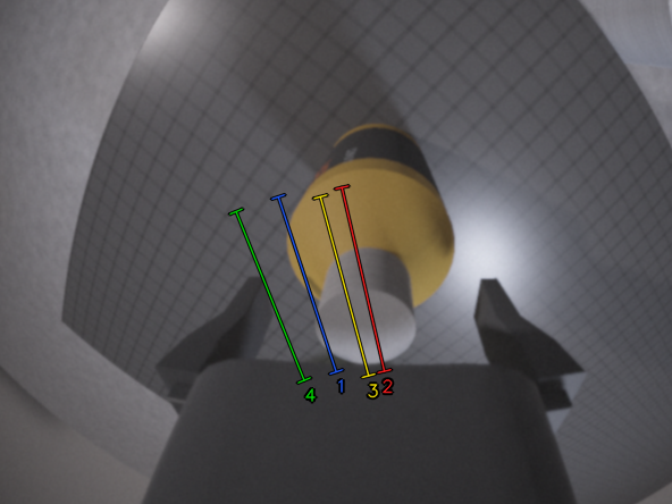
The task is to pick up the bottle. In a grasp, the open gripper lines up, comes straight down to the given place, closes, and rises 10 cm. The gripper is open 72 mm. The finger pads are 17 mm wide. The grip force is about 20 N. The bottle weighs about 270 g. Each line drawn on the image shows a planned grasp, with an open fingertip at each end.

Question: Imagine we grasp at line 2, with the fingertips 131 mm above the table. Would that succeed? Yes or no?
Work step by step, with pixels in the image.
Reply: Open fingertips: (341, 187) and (384, 371)
Way in: clear.
The fingers overlap it by 15 mm from their tips.
Width at the pads: 27 mm
Once gripped, the pads press on it head-on.
Weight: about 270 g
Center of mass: (373, 208), 0 mm horizontally from the middle of where it's gripped
The pads can hold that.
Answer: Yes
